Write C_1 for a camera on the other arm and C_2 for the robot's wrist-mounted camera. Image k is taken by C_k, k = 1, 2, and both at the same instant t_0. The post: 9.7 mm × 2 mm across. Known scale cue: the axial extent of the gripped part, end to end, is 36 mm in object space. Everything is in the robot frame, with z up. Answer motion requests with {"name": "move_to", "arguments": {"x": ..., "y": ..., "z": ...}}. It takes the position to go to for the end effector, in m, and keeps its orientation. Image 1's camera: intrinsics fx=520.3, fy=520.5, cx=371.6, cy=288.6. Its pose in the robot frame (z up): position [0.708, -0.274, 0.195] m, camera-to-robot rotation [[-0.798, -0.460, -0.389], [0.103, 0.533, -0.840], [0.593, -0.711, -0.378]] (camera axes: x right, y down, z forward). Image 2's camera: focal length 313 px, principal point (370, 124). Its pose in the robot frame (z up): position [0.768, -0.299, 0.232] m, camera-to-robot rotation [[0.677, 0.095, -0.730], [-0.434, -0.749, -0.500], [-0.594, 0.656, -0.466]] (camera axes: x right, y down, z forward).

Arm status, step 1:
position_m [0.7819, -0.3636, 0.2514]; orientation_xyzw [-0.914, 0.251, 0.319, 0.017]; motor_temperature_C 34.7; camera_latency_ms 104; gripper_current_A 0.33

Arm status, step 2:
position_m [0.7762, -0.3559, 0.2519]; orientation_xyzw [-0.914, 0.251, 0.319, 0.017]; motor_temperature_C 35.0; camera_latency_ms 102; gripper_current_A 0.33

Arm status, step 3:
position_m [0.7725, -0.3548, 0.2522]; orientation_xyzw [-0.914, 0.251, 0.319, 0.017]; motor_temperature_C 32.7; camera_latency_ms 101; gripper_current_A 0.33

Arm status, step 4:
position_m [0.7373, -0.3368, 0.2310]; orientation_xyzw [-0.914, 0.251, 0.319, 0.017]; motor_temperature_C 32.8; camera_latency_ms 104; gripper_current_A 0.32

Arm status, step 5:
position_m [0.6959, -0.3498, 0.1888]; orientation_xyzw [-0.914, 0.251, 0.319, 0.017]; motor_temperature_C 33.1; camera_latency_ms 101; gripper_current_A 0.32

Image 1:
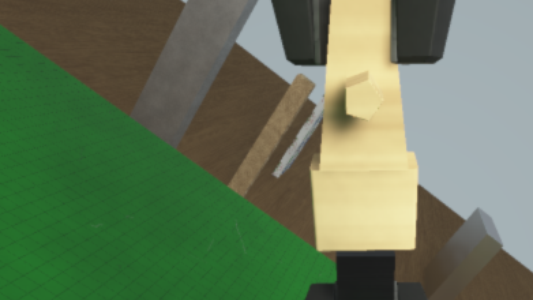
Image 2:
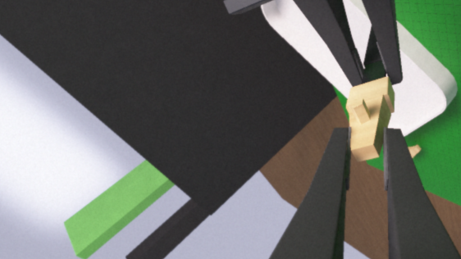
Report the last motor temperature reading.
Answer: 33.1 C
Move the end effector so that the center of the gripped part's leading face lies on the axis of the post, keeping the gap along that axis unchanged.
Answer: {"name": "move_to", "arguments": {"x": 0.6959, "y": -0.3498, "z": 0.1888}}
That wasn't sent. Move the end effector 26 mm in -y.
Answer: {"name": "move_to", "arguments": {"x": 0.6959, "y": -0.3758, "z": 0.1888}}
